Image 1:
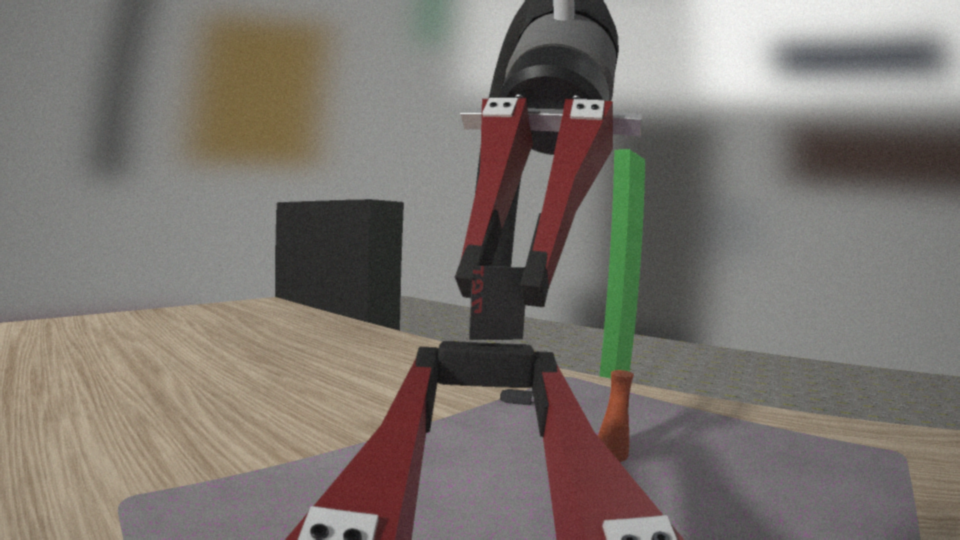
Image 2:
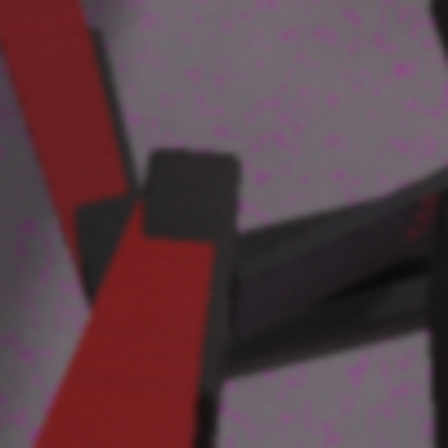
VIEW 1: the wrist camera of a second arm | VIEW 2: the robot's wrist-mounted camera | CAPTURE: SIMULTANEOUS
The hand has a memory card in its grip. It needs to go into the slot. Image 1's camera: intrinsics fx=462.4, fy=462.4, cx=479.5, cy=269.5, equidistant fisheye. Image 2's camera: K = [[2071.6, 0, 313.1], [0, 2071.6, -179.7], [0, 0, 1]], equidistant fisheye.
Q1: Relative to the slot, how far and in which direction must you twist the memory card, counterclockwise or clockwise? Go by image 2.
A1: Twist it 12° clockwise.
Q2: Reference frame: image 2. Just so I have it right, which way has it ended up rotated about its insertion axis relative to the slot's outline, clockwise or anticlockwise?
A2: Anticlockwise
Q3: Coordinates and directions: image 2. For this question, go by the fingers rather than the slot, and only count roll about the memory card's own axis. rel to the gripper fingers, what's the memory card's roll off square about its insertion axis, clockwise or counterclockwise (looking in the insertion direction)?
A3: counterclockwise
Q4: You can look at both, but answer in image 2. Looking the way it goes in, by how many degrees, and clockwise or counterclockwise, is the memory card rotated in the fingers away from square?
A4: It's rotated 30° counterclockwise away from square.
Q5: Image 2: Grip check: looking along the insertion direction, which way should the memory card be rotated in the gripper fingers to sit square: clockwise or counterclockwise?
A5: Clockwise
